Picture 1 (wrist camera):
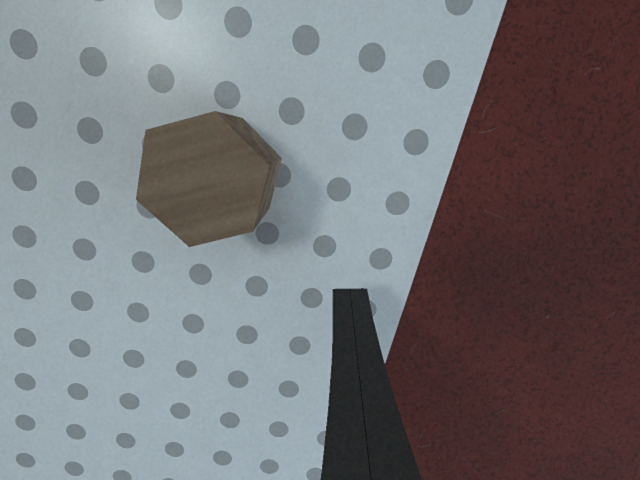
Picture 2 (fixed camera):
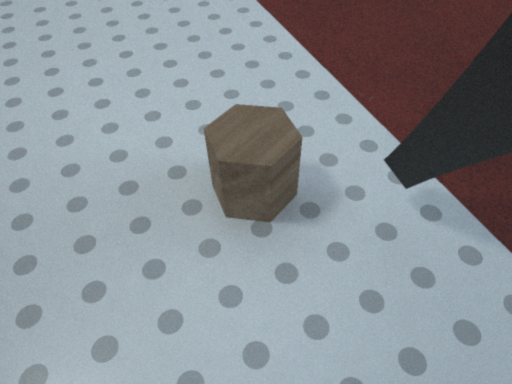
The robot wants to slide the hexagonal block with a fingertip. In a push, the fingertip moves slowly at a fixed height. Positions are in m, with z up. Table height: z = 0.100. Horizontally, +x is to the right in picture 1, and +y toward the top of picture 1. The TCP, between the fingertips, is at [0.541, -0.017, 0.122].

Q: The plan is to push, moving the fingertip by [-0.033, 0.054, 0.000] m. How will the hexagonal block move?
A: It slides, and turns counterclockwise by about 20° (seen from above).

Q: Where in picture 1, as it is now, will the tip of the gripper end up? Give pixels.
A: [254, 151]
